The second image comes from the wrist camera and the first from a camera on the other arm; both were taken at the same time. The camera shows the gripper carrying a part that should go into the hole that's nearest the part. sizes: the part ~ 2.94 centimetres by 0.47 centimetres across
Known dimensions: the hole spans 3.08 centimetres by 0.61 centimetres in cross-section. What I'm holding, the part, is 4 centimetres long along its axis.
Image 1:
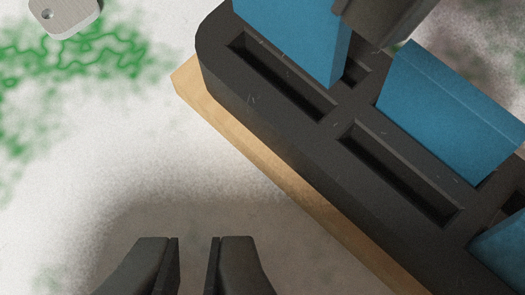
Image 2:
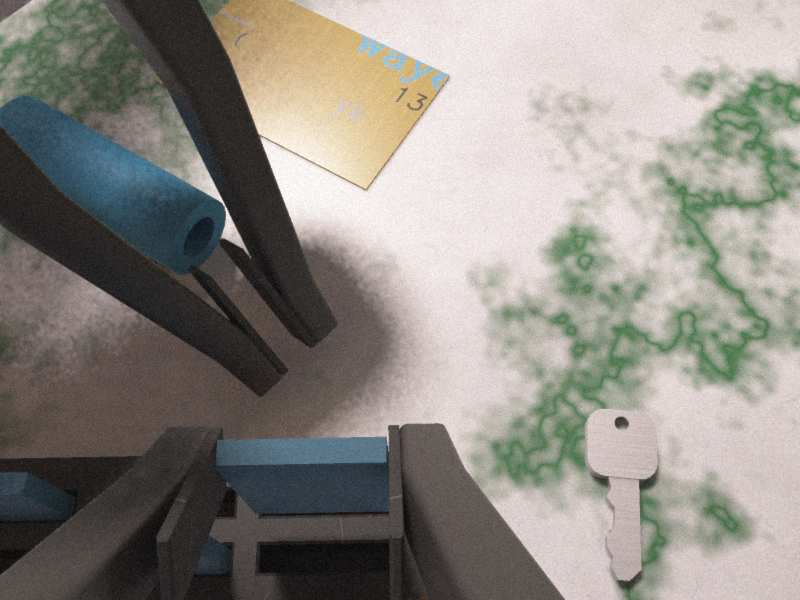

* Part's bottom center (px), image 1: x=286, y=42
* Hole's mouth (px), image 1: x=279, y=73
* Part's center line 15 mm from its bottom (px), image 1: x=286, y=5
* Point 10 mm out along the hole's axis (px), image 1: x=279, y=52
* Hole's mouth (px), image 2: x=328, y=501
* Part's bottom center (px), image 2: x=323, y=501
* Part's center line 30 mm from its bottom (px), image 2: x=307, y=465
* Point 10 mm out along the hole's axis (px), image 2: x=324, y=492
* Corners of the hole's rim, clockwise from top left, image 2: x=262, y=489, x=395, y=486, x=395, y=513, x=261, y=515
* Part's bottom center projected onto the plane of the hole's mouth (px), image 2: x=328, y=511
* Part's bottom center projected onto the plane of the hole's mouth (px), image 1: x=286, y=67
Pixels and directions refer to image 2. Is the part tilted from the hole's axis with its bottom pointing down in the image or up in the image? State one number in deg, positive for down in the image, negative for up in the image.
1.3
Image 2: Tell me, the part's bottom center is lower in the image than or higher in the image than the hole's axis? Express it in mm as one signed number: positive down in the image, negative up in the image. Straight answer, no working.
2.3
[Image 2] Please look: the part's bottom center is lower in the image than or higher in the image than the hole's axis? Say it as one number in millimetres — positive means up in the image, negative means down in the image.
-2.3
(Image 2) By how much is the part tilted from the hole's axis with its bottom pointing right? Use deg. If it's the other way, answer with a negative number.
0.4
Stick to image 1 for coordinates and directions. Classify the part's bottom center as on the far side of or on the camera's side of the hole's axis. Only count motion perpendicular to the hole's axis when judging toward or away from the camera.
Far side
